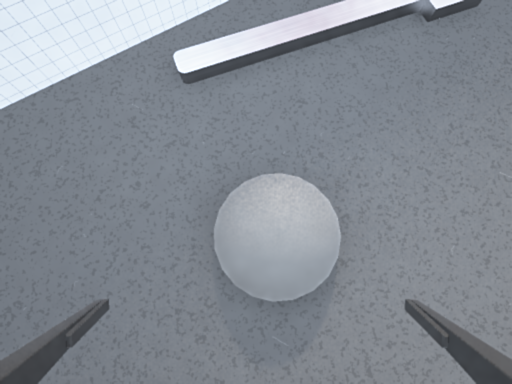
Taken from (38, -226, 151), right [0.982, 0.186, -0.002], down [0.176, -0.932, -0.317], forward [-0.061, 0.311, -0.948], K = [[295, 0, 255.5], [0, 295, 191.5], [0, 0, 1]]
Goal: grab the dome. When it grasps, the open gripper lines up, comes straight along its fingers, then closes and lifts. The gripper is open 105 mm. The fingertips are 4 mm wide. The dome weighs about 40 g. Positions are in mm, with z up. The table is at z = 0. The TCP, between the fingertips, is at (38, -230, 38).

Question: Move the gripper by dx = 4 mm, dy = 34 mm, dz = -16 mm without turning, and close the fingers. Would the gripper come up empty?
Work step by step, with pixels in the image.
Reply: Open fingertips: (161, 222) and (398, 222)
Their height above the table: 23 mm
Way in: clear.
The fingers overlap it by 11 mm from their tips.
They meet a corner or a slope.
That's too steep for friction to hold.
Answer: Yes.

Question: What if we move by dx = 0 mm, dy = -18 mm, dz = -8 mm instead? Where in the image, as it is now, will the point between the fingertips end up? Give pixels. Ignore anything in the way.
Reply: (247, 355)

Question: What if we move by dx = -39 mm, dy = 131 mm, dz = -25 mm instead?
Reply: (232, 53)
